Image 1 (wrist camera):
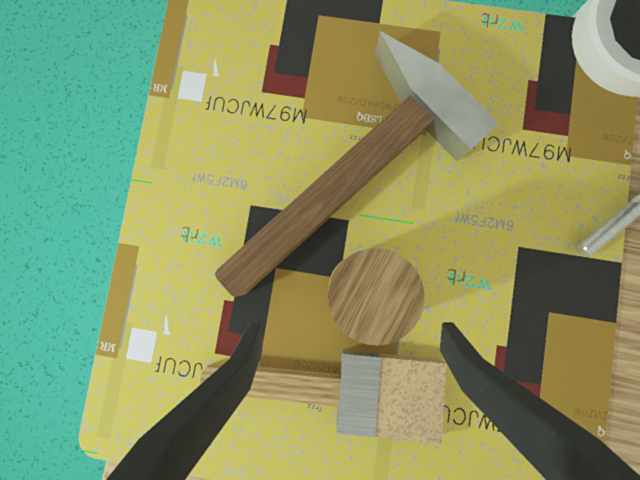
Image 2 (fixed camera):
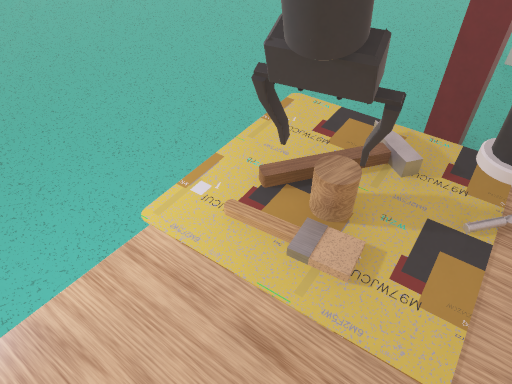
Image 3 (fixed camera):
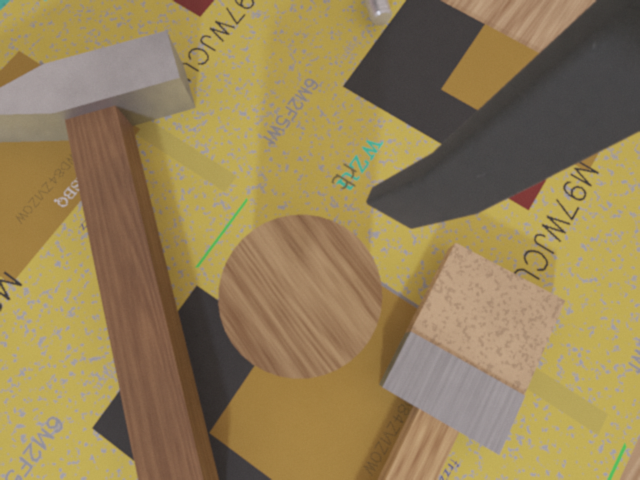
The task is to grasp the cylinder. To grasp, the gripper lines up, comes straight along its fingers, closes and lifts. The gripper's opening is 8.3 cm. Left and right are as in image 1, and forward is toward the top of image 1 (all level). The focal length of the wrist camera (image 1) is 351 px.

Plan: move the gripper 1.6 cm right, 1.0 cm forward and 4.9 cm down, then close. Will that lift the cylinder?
Yes.

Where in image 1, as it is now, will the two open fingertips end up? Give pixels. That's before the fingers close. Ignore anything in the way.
[302, 304] and [440, 304]

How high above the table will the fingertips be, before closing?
4.4 cm

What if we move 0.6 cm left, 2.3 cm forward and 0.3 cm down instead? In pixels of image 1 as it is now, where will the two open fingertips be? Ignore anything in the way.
[250, 288] and [423, 287]

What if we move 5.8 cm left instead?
[139, 337] and [315, 336]

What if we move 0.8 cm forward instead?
[262, 320] and [440, 320]

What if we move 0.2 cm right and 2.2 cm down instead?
[274, 329] and [431, 329]

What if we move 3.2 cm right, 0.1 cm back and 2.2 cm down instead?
[329, 331] and [488, 331]

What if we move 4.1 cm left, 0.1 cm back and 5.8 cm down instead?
[214, 320] and [345, 320]

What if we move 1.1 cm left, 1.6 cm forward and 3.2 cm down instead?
[253, 297] and [401, 296]

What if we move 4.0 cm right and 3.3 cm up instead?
[351, 355] and [578, 355]
